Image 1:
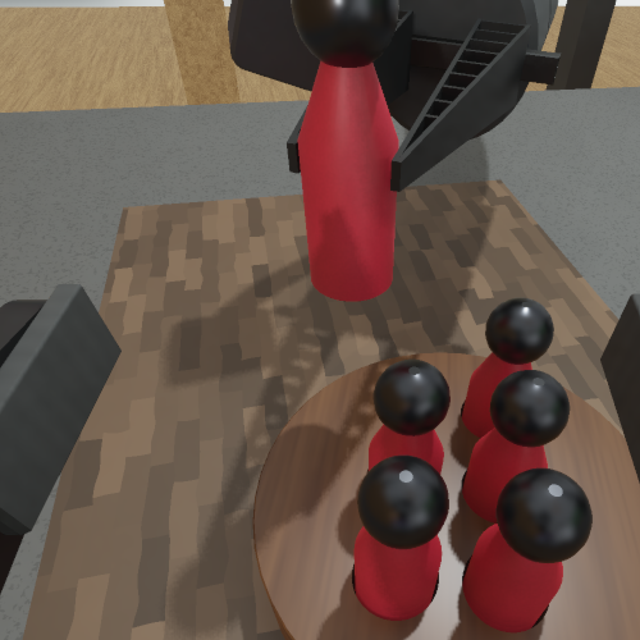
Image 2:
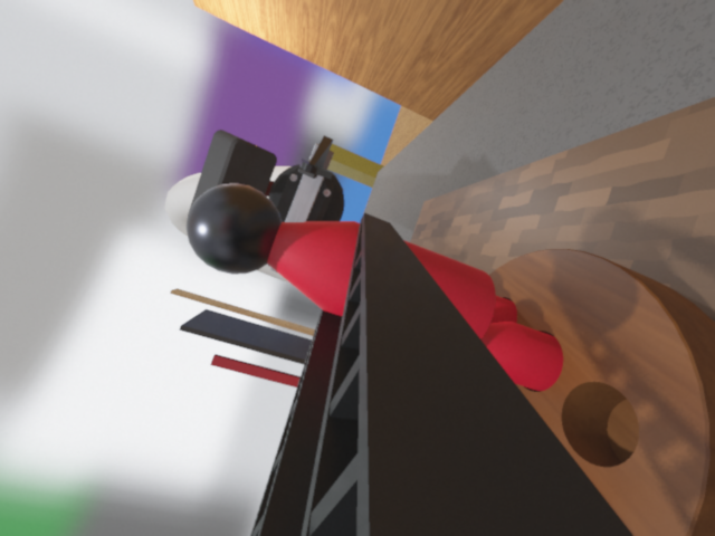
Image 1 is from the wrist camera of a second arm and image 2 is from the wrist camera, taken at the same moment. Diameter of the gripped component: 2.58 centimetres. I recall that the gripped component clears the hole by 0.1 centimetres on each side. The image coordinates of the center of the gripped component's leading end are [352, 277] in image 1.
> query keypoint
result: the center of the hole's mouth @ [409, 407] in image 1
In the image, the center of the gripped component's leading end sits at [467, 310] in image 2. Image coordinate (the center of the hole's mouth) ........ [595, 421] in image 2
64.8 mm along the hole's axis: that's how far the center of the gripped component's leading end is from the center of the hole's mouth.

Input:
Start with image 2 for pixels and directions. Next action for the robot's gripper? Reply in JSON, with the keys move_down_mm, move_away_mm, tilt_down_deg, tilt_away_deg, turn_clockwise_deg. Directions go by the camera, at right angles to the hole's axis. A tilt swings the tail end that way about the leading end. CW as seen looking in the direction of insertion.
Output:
{"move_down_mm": 21.5, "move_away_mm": 6.5, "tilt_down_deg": 0, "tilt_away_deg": 0, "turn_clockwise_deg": 0}
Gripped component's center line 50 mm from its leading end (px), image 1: [347, 106]
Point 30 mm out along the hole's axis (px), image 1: [414, 355]
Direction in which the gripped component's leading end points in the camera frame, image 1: [-0.04, 0.68, 0.73]
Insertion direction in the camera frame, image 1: [-0.04, 0.68, 0.73]
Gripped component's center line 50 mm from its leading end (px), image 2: [310, 255]
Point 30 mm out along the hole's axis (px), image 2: [527, 401]
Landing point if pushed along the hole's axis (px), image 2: [626, 366]
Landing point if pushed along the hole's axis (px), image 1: [355, 409]
